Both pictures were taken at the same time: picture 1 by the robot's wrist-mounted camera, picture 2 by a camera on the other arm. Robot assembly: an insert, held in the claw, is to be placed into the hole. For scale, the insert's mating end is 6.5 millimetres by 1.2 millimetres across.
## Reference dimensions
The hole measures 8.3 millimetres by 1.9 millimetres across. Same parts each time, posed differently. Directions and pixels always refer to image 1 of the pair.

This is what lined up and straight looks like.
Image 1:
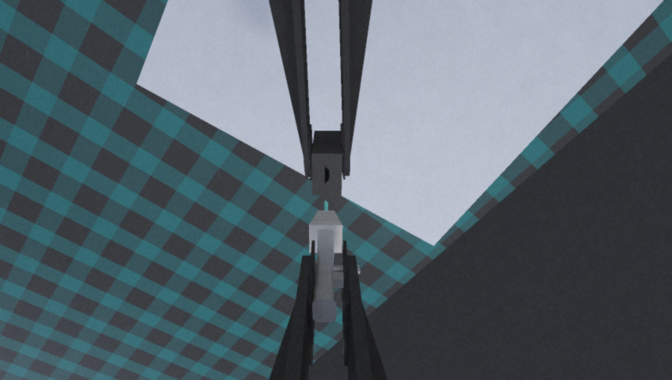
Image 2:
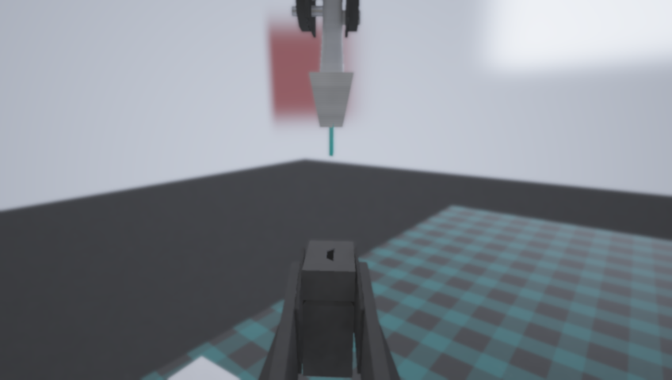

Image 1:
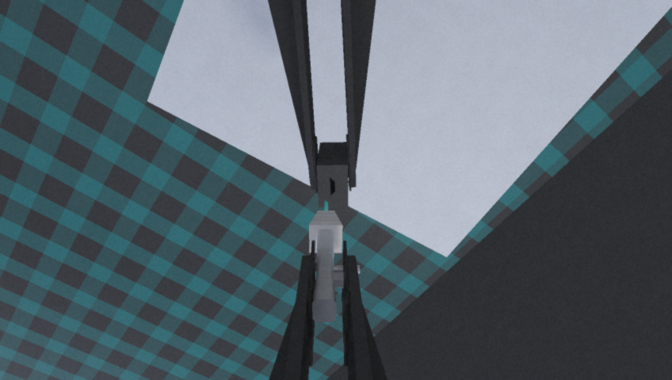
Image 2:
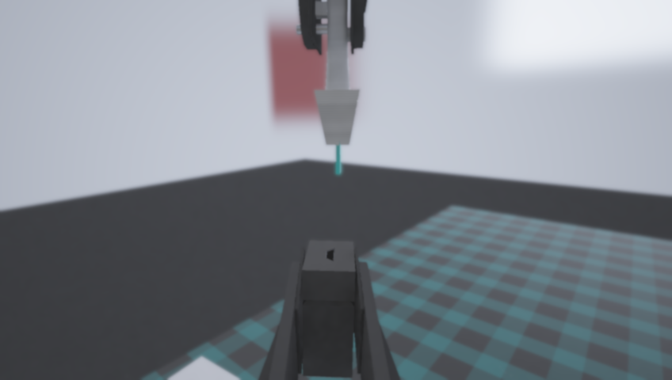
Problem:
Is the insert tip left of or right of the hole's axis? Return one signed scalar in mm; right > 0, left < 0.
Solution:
-2.2

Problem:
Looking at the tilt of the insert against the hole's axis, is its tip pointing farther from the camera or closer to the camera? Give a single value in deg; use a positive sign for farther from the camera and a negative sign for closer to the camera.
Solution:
-2
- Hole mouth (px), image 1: (332, 186)
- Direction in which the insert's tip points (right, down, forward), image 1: [0.00, -0.46, 0.89]
